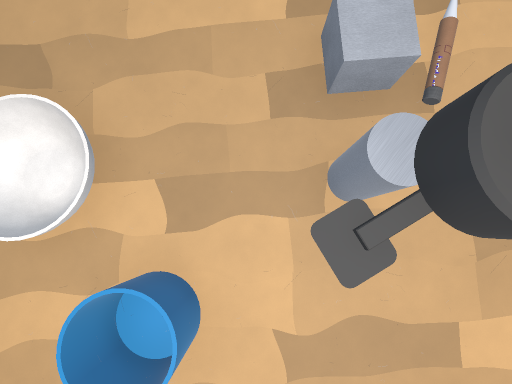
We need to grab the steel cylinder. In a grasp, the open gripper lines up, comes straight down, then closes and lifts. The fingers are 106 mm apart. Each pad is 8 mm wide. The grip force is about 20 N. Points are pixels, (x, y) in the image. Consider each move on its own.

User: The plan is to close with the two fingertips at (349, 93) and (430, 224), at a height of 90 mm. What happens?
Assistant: It's held firmly, and lifts cleanly.

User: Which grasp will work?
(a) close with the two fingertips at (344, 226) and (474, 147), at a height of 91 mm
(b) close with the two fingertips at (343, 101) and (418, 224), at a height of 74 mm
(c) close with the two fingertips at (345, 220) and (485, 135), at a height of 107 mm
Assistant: (b)

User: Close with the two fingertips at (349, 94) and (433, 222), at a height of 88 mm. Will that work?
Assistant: Yes.

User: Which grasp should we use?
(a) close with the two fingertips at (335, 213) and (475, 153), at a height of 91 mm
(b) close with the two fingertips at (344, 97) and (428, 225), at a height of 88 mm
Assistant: (b)

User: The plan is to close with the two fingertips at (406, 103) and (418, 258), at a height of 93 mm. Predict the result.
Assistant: It slips out of the fingers as they lift.

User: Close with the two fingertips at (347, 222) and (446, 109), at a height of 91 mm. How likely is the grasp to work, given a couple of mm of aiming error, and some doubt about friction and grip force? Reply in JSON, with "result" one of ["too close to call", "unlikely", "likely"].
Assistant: {"result": "too close to call"}
